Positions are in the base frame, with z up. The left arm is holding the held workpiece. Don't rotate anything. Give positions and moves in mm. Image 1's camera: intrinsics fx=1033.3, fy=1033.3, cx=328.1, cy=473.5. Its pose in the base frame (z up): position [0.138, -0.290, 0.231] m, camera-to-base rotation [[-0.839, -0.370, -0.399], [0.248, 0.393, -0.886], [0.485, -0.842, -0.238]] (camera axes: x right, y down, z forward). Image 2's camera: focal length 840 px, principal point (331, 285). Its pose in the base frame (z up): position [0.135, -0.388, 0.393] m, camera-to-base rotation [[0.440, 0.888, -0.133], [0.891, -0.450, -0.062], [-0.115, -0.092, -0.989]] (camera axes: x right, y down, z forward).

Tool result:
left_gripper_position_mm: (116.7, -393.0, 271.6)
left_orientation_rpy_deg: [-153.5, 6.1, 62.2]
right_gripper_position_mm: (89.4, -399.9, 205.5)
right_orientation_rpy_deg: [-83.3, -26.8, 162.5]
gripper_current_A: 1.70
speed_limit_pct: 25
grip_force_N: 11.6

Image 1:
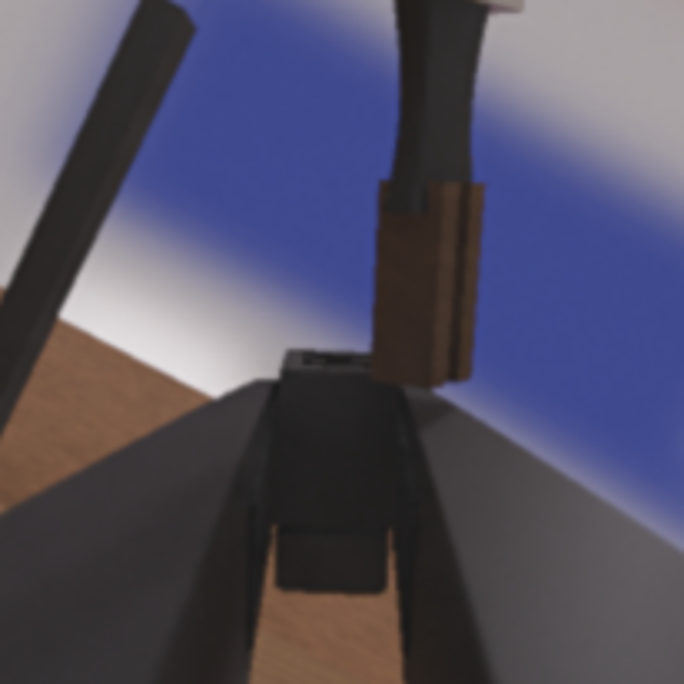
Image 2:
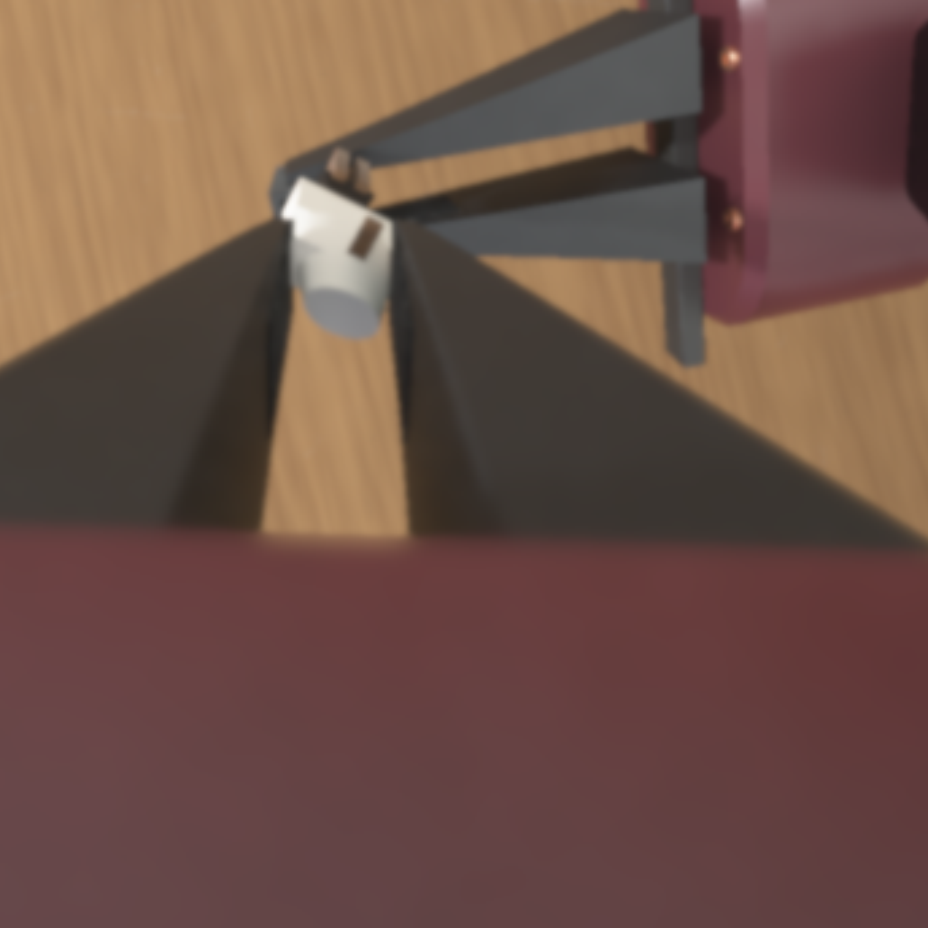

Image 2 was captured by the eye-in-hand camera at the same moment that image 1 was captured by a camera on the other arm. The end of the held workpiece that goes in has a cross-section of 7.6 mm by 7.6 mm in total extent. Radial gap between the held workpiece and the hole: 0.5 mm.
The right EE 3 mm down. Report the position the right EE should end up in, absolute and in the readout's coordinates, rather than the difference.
(89.4, -399.9, 202.5)
